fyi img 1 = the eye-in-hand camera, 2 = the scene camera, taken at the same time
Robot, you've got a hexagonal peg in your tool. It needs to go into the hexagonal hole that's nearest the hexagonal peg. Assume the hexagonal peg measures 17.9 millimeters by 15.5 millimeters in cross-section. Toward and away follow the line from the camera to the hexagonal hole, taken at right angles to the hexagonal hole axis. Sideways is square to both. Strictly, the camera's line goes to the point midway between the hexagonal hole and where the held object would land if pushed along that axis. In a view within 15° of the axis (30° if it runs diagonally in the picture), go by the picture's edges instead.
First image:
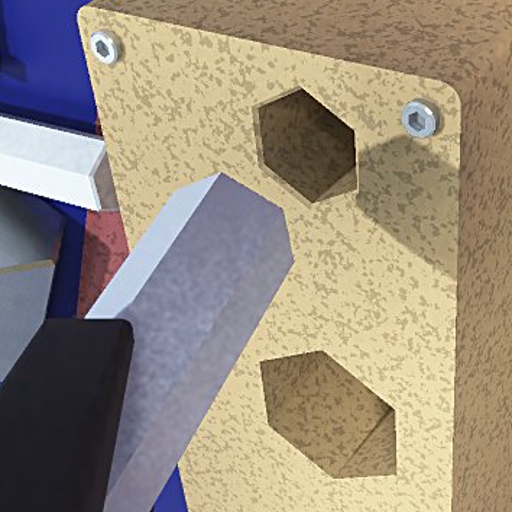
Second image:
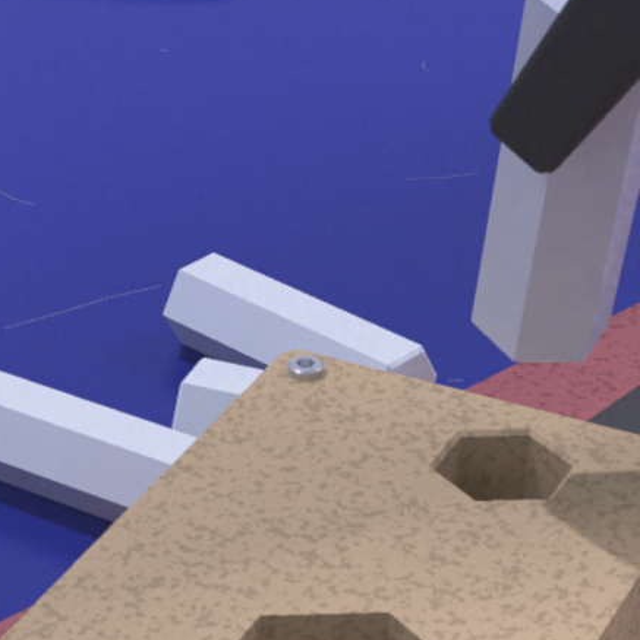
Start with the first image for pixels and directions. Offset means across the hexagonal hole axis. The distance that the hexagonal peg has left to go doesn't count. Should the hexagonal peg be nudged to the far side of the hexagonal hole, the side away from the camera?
Yes
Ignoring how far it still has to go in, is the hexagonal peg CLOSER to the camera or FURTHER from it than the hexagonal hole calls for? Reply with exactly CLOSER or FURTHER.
CLOSER
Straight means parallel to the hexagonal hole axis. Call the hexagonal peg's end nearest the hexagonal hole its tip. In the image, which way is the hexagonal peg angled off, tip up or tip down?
Tip up
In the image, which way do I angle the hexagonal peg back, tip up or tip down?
Tip down
